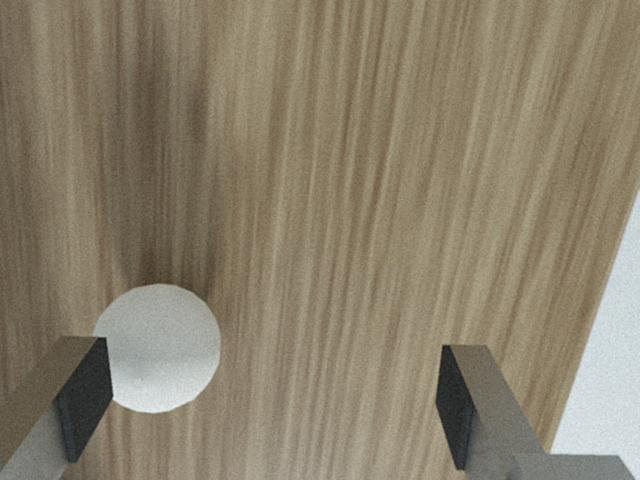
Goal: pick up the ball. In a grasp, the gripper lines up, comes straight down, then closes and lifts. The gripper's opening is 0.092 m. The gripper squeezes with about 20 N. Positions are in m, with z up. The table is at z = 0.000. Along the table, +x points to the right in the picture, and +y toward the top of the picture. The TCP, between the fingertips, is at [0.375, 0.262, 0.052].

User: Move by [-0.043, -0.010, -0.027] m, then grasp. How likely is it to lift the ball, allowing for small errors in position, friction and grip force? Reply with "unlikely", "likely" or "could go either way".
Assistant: likely
